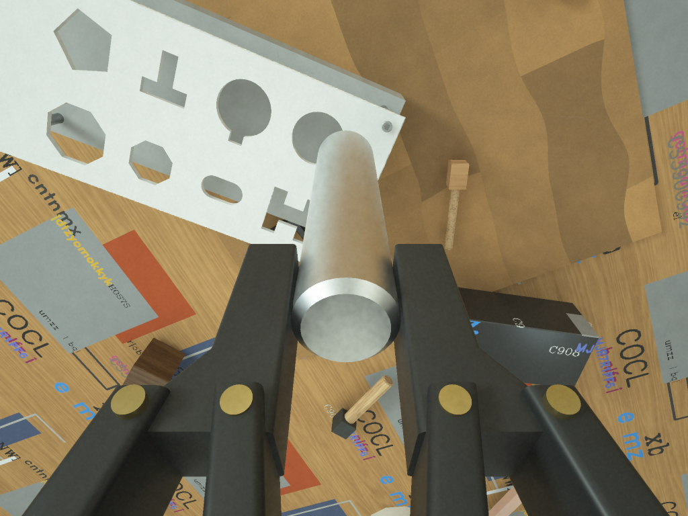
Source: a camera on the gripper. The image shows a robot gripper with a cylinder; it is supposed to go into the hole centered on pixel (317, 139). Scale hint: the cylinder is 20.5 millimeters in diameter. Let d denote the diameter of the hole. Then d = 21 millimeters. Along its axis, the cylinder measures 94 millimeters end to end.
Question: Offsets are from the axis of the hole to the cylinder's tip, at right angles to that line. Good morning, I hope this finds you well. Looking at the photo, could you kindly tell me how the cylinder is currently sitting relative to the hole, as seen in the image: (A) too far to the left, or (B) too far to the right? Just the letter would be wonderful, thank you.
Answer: B

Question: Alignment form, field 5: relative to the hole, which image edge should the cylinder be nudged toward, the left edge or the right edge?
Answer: Left edge

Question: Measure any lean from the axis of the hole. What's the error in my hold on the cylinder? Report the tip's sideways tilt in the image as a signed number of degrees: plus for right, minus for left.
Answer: -3°

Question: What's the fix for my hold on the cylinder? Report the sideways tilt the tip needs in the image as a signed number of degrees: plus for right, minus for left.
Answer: 3°

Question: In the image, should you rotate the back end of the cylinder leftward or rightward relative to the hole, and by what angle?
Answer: Leftward, 3°

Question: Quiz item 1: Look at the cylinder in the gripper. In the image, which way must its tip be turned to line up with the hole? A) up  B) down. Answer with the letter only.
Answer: B

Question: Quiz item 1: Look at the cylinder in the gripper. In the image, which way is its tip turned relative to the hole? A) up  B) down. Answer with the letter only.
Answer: A

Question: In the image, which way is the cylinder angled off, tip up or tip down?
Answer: Tip up

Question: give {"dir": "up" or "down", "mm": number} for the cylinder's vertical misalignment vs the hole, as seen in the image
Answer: {"dir": "down", "mm": 3.4}

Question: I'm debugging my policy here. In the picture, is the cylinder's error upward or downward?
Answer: Downward
